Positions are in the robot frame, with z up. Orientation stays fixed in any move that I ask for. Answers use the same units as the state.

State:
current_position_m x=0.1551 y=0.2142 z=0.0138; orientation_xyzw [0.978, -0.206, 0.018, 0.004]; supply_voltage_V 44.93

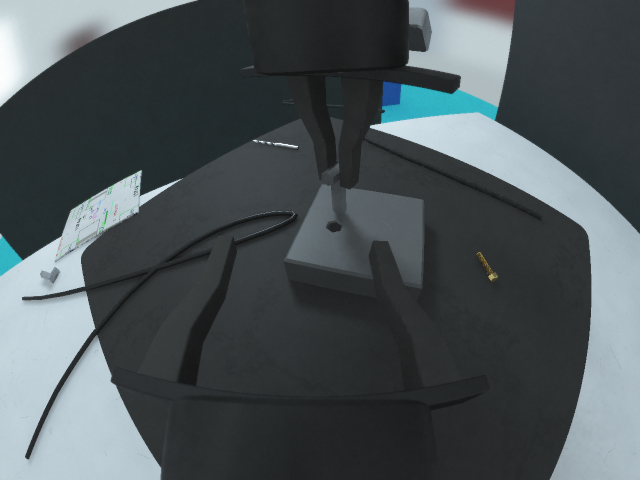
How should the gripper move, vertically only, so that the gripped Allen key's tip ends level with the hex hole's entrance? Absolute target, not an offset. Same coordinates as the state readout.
x=0.1551 y=0.2142 z=0.0114
